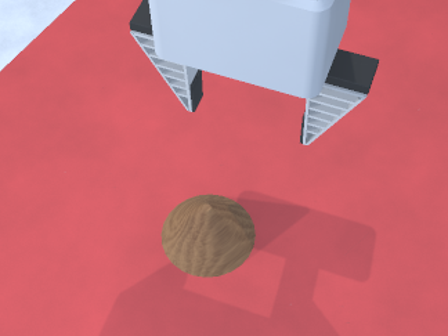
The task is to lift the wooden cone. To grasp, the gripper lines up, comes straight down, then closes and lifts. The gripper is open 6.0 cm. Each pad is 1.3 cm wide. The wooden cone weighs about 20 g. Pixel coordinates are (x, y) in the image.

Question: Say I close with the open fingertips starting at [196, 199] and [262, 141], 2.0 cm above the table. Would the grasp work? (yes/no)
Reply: no
